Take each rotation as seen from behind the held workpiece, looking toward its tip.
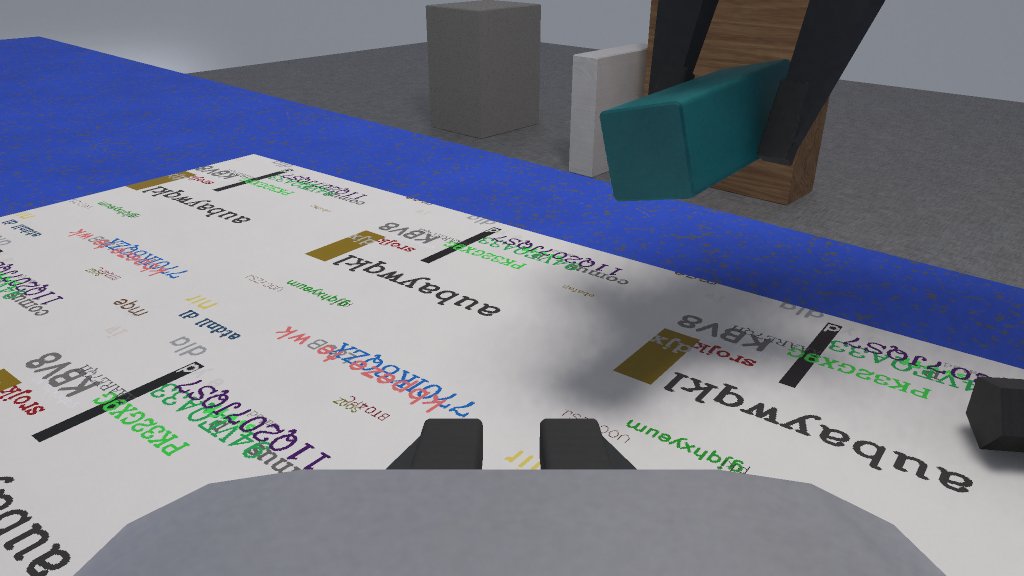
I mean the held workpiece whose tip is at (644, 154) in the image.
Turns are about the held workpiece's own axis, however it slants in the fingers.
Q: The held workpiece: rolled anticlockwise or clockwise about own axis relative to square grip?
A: Clockwise
